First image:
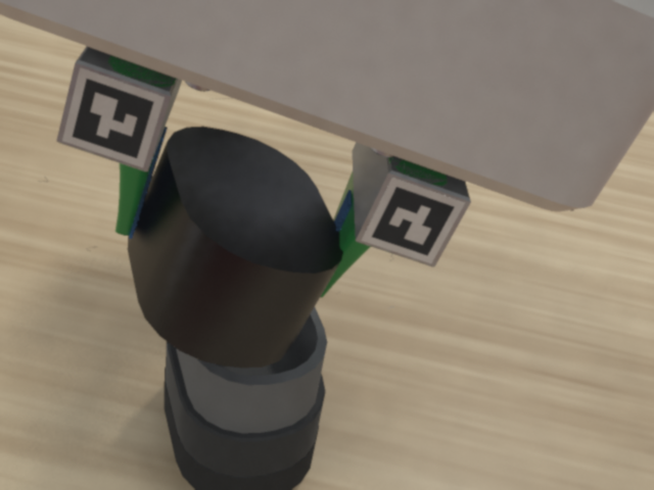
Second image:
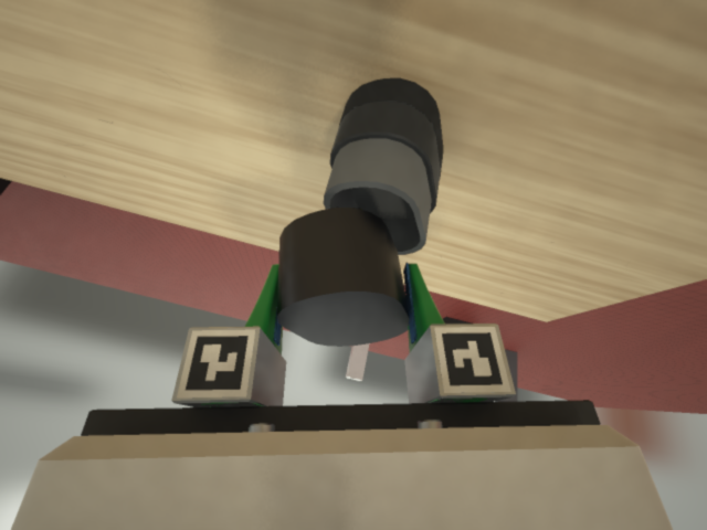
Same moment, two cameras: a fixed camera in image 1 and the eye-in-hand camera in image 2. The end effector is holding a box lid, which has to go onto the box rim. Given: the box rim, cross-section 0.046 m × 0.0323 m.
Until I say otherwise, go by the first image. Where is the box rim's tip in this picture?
(250,312)
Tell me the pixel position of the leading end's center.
(209,287)
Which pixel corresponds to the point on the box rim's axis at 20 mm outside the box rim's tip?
(257,248)
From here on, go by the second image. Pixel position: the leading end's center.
(343,252)
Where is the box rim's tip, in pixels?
(376,224)
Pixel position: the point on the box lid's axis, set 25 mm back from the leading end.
(349,319)
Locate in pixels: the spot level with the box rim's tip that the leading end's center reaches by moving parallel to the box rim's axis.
(349,226)
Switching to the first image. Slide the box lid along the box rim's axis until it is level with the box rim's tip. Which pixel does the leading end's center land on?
(206,321)
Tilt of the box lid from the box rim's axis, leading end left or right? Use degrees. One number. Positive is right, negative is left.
-17.5
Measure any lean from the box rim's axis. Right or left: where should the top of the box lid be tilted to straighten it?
left
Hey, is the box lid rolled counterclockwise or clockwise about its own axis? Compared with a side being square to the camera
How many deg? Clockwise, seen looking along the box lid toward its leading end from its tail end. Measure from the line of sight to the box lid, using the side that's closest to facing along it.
counterclockwise, 28.0°
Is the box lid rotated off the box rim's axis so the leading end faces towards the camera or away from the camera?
towards
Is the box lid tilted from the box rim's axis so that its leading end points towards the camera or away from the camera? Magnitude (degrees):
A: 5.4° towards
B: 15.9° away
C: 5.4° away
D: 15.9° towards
A
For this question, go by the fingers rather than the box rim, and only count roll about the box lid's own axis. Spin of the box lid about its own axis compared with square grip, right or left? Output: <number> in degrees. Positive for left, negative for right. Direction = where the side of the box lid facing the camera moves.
-19.4
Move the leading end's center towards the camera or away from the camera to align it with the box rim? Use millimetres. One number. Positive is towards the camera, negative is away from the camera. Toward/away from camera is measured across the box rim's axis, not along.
-4
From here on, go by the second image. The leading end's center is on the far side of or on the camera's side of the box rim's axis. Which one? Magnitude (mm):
far side, 6 mm
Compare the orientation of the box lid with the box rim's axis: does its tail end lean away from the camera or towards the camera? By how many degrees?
towards, 7.8°
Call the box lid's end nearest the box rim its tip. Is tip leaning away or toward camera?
away
